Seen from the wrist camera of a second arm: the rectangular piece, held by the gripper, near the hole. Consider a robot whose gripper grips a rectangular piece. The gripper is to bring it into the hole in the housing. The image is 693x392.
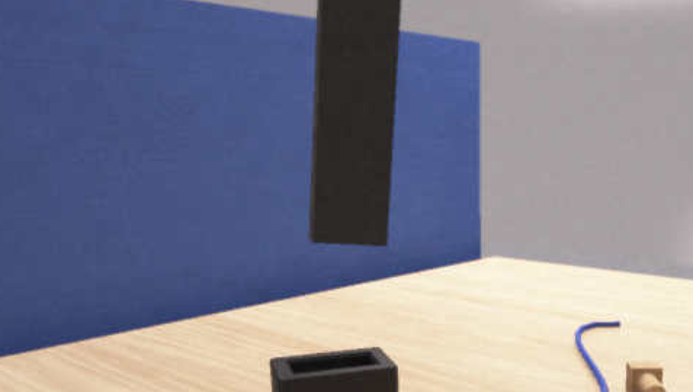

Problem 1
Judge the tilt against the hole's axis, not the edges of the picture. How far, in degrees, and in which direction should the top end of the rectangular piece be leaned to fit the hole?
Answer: 5.4° to the left
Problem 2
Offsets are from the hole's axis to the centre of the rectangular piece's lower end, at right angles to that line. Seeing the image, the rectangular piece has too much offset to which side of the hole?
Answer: The right
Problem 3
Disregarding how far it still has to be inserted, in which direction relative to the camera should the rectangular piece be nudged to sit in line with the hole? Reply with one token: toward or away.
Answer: toward
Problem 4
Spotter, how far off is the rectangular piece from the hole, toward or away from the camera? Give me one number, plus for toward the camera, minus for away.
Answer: -2.6 mm
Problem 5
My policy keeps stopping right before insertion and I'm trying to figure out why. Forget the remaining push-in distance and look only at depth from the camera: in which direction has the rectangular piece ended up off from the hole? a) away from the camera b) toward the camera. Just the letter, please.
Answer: a
